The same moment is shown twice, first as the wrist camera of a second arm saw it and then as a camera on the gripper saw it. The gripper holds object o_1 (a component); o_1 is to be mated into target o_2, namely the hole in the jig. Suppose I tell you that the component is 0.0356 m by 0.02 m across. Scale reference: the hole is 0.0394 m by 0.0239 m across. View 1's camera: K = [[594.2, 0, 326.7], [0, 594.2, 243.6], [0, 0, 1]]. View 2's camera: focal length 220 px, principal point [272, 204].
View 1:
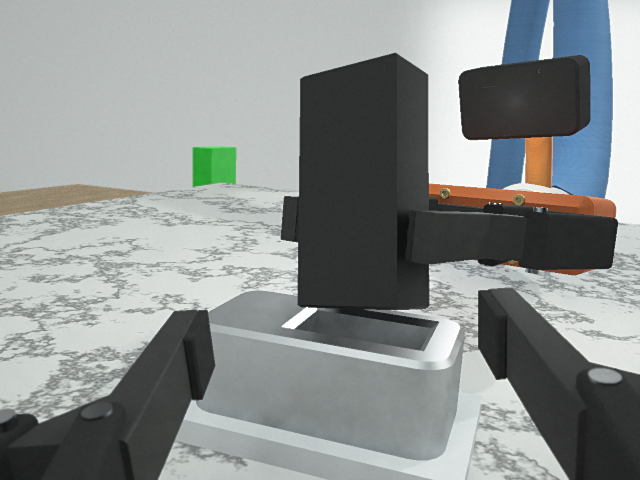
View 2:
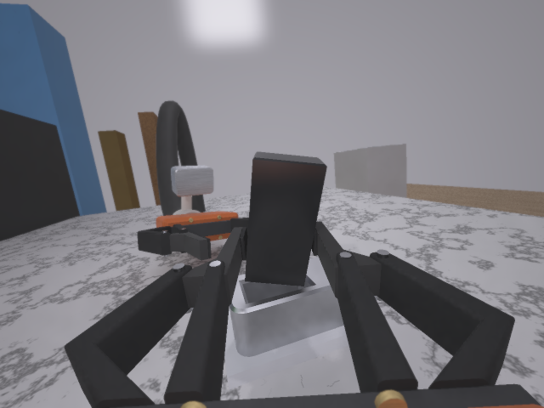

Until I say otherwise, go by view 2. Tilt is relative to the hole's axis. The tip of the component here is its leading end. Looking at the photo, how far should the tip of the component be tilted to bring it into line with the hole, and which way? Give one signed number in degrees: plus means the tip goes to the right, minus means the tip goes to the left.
11°
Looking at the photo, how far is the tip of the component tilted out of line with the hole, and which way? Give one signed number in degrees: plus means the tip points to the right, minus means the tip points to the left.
-11°
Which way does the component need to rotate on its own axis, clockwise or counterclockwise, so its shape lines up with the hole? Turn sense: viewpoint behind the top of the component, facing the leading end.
counterclockwise
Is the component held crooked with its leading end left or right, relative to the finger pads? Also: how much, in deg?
left, 10°
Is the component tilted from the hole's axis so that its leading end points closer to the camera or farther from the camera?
farther
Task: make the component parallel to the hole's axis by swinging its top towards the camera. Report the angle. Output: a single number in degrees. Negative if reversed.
-13
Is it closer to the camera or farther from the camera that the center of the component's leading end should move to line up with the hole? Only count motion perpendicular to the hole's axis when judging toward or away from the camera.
closer
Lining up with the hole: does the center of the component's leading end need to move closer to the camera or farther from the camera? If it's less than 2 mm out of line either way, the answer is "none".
none
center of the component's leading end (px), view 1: [362, 308]
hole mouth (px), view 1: [363, 324]
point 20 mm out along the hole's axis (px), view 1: [367, 261]
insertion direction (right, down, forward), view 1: [-0.05, 0.98, 0.21]
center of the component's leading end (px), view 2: [274, 273]
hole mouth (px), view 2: [275, 282]
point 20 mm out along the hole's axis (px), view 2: [272, 253]
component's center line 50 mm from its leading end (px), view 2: [283, 201]
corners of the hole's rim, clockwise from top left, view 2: [242, 281], [296, 268], [311, 284], [248, 301]
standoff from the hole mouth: 5.4 mm
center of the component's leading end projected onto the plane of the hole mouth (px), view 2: [275, 281]
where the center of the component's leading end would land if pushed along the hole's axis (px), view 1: [361, 324]
